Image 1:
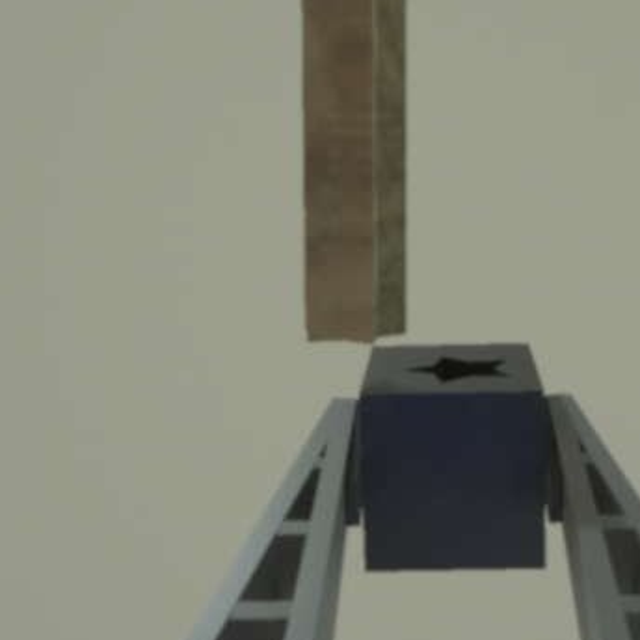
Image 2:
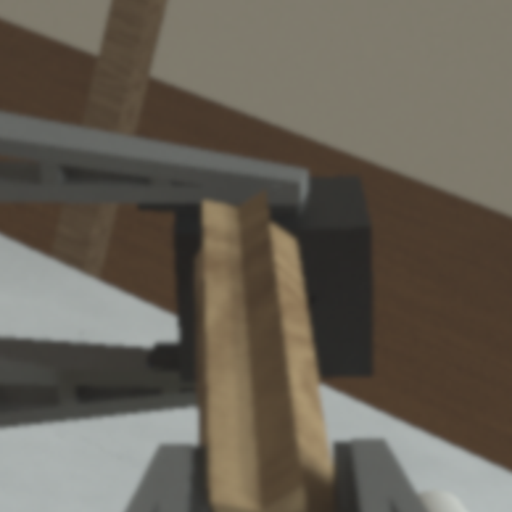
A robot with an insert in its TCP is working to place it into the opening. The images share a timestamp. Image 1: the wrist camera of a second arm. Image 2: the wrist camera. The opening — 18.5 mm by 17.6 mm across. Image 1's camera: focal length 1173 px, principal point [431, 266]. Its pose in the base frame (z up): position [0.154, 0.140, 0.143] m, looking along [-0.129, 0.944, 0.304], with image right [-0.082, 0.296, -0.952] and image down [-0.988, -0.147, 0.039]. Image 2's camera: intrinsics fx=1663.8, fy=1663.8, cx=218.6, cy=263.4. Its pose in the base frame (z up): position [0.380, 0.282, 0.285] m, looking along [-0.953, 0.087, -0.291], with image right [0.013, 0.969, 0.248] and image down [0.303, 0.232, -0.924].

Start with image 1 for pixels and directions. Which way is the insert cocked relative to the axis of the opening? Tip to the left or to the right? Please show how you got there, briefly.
Tip at [351, 335]
50 mm back along its center line: [349, 10]
If it were straight, that would be at [340, 9]
The difference has a component of 9.4 px to the right
At about 6.63 px/mm, that's 9.4 / 6.63 = 1.4 mm
Its back end leans asin(1.4 / 50) = 2° that way, so its tip points to the left
=> Left

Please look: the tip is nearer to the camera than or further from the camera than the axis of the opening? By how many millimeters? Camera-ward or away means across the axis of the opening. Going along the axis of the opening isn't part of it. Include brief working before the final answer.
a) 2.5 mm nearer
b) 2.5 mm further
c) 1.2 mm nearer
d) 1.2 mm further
Image 1: tip at [351, 335], opening at [460, 368]
Image 2: tip at [242, 234], opening at [263, 315]
Let g be the gap along the axis, d the offset away from image 1's camera, and s the offset to the right in image 1
s ≈ -17.3 mm
In image 1 it looks 5.6 mm out along the axis: 0.97 g + 0.23 d + 0.01 s = 5.6
In image 2 it looks -2.7 mm across the axis (right is positive): 1.0 d + 0.01 s = -2.7
Solving: g = 6.6 mm, d = -2.5 mm
=> a

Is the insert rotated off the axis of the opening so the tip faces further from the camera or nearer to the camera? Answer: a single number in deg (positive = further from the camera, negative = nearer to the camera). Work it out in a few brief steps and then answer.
If it were straight, the insert would be seen about 78° from end-on
It's seen about 79° from end-on
Its back end leans 79 - 78 = 1° further from the camera, so its tip points nearer to the camera
=> -1

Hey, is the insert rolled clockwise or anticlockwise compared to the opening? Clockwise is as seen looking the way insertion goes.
Clockwise

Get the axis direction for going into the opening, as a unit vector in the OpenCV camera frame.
[0.02, 0.99, 0.15]

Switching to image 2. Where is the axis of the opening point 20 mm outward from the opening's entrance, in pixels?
[266, 364]

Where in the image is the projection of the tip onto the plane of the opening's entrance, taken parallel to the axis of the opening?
[242, 221]

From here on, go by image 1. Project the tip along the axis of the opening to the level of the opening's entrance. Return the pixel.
[352, 375]
